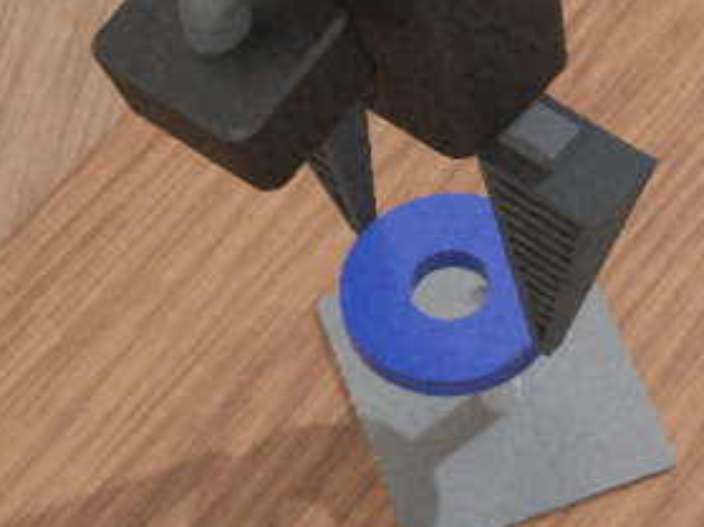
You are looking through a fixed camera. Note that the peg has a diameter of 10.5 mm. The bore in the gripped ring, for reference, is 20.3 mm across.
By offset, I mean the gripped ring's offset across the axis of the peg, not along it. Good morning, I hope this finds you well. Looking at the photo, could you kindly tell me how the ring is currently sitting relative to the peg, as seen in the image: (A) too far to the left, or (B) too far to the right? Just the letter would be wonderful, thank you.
A
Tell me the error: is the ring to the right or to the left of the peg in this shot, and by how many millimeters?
To the left, 8 millimeters
